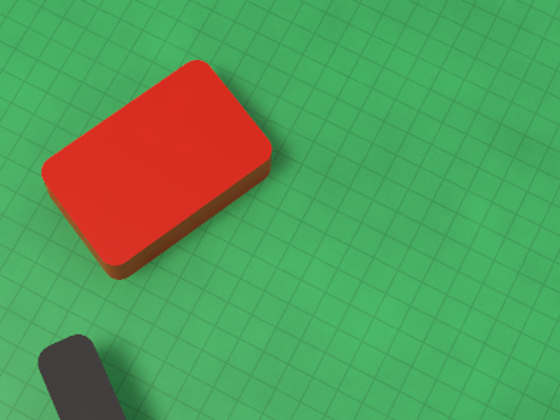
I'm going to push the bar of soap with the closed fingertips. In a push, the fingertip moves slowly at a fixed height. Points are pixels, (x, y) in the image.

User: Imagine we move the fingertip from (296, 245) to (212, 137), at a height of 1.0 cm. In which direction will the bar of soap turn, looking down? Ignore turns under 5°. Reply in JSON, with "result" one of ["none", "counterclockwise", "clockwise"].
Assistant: {"result": "counterclockwise"}
